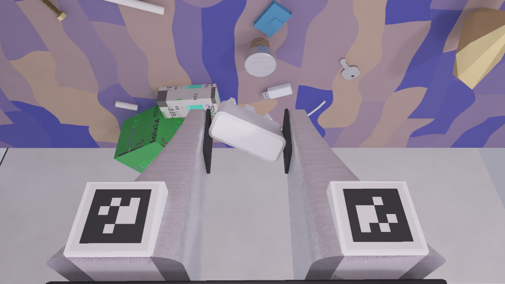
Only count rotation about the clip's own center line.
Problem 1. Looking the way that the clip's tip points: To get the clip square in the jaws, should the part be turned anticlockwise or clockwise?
anticlockwise
